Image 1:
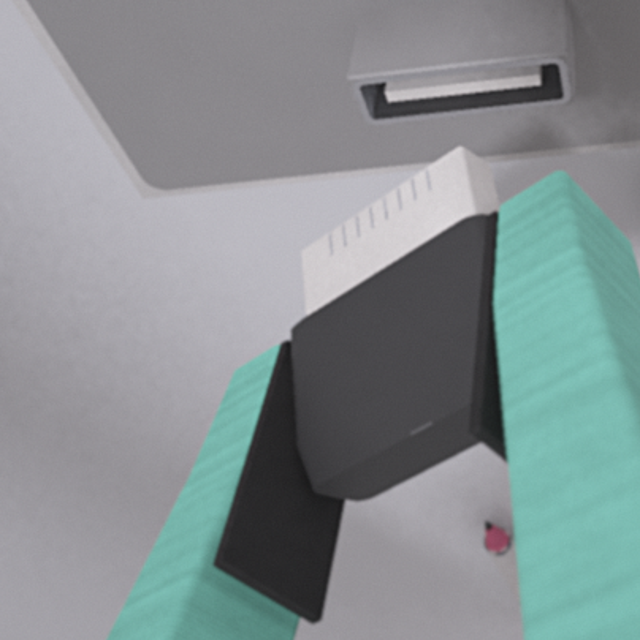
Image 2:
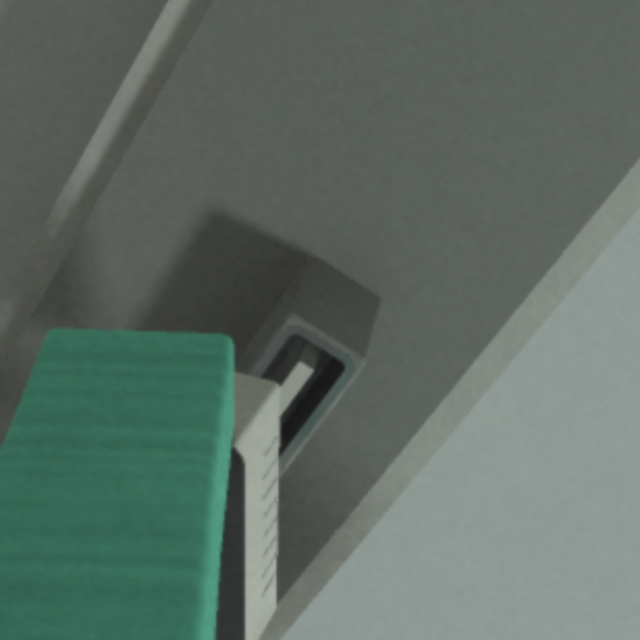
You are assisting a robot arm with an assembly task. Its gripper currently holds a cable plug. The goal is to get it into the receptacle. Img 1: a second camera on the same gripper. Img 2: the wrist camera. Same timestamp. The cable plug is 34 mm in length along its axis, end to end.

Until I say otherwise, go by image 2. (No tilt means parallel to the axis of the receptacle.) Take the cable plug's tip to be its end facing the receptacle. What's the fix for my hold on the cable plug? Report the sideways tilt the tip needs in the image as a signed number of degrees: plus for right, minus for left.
-10°
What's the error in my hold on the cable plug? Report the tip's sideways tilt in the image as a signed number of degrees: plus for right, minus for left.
10°
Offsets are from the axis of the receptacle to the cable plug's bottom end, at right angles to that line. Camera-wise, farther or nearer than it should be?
Nearer
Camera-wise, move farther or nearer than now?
Farther
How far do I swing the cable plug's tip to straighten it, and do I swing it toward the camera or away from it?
9°, away from the camera
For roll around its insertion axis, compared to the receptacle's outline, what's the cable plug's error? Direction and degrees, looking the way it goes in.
Counterclockwise 28°
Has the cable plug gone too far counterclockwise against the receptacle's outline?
Yes
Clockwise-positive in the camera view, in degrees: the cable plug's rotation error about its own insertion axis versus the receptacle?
-28°
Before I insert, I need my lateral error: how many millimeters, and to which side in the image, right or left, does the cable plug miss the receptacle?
1 mm, right
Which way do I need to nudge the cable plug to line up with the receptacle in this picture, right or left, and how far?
Left, 1 mm
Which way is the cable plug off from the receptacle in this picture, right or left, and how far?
Right, 1 mm
